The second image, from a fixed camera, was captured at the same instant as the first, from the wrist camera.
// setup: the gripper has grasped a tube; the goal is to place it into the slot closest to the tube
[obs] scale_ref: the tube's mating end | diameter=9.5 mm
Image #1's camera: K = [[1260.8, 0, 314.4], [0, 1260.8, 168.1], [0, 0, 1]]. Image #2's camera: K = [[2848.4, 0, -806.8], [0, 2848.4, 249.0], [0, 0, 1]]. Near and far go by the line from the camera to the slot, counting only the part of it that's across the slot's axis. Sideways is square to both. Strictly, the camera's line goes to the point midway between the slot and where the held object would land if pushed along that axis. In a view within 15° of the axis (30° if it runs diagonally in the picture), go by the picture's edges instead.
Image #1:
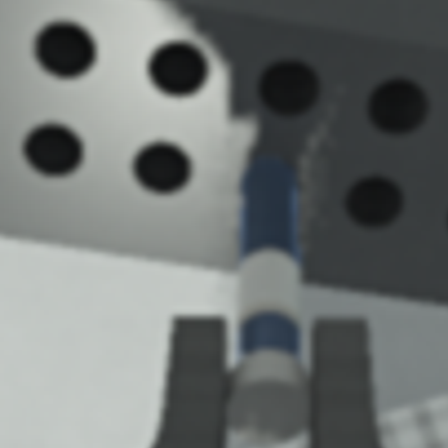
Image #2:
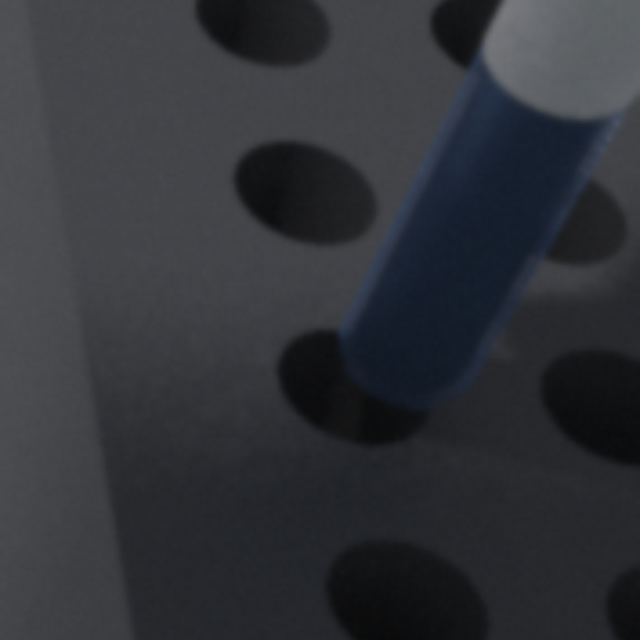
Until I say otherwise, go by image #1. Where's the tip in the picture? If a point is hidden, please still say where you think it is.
x=268, y=177
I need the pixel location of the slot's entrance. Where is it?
x=269, y=185
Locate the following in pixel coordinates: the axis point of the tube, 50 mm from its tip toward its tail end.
x=268, y=350
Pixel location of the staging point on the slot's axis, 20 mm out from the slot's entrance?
x=268, y=242
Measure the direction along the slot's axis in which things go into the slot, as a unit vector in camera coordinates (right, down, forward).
[-0.02, -0.45, 0.89]
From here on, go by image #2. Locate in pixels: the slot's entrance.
x=353, y=386
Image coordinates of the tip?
x=402, y=361
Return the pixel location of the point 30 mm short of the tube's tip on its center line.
x=553, y=78
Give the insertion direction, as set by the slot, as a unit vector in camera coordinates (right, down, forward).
[-0.04, 0.65, 0.75]
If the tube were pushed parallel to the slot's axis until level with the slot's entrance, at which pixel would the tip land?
x=390, y=382
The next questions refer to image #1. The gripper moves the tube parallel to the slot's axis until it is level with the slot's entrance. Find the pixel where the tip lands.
x=268, y=171
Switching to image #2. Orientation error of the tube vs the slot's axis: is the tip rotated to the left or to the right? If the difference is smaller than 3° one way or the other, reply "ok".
ok
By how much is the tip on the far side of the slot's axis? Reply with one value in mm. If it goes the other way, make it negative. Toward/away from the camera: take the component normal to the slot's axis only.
2.0
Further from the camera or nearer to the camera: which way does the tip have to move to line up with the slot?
nearer
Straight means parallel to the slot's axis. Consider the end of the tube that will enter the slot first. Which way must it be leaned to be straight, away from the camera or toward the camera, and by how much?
Toward the camera, 1.8°
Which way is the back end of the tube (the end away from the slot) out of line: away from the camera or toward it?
Toward it
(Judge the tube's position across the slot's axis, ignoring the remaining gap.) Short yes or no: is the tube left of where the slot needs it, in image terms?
No
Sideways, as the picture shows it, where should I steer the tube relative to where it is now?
Further left
